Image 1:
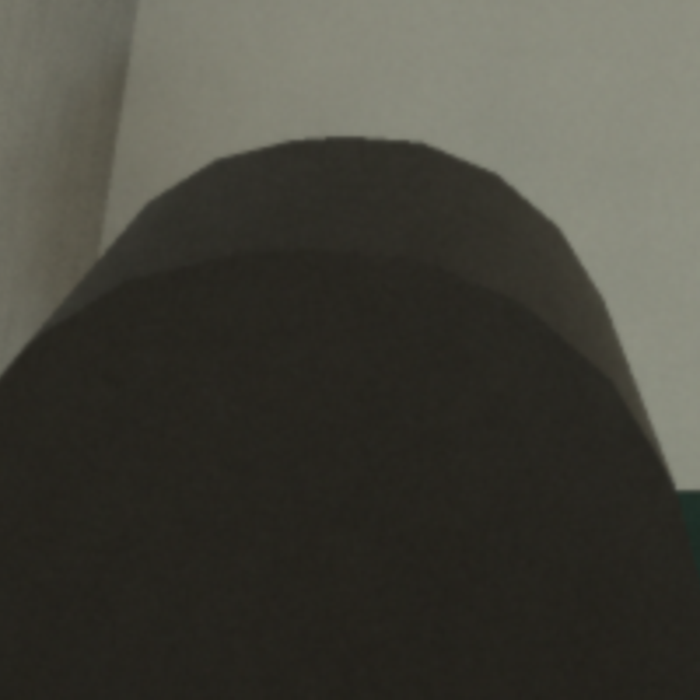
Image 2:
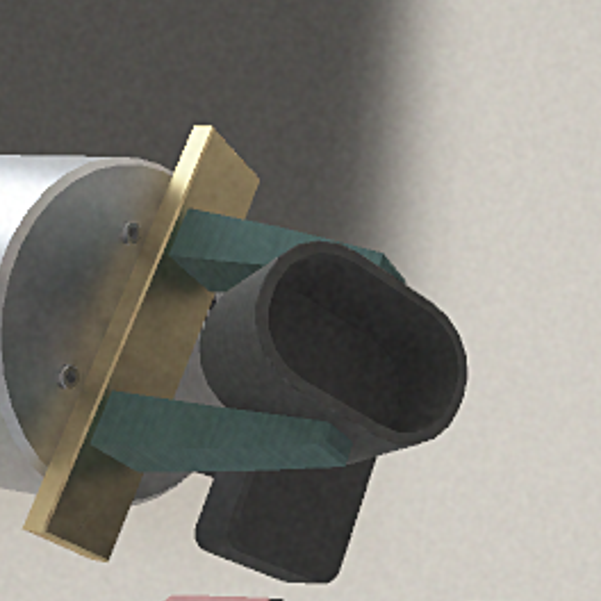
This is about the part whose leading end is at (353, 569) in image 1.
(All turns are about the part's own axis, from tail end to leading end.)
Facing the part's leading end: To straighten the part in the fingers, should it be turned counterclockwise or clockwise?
Counterclockwise

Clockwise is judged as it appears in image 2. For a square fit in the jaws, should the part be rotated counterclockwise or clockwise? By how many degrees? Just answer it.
5° counterclockwise

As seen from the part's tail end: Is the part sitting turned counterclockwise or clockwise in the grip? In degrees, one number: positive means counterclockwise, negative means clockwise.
5

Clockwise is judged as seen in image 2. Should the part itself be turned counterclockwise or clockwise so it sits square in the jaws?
Counterclockwise
